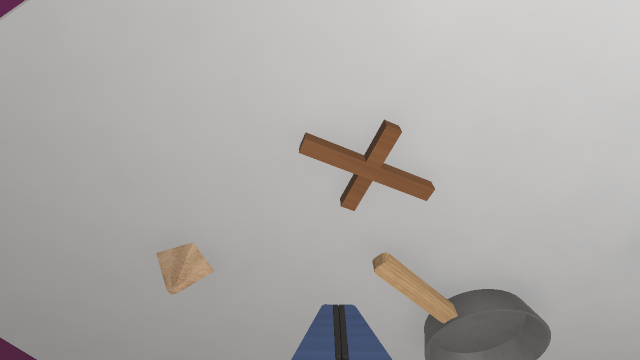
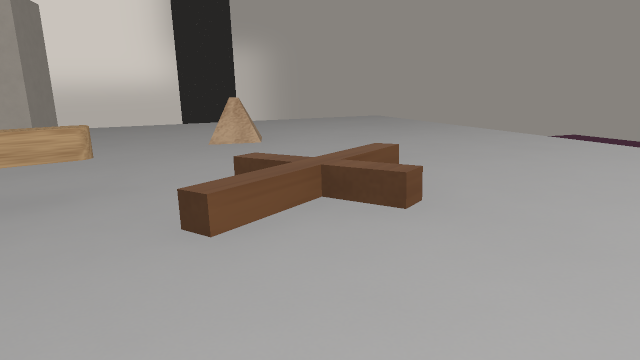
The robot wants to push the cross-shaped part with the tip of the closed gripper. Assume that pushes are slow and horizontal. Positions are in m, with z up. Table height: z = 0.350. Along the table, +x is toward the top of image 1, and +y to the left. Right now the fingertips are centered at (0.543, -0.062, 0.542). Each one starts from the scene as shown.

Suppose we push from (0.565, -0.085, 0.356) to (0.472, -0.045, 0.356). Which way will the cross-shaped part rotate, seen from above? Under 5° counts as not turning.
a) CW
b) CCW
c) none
b

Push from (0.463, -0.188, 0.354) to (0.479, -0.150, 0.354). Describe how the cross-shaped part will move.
It slides along with almost no turn.

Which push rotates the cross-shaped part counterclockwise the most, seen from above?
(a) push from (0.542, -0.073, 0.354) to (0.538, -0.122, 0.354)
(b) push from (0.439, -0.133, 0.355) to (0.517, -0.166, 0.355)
(b)

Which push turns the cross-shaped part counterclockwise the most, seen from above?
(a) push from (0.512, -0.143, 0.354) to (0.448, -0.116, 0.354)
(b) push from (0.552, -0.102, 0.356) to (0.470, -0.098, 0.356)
(b)

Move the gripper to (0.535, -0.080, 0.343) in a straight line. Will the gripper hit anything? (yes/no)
yes
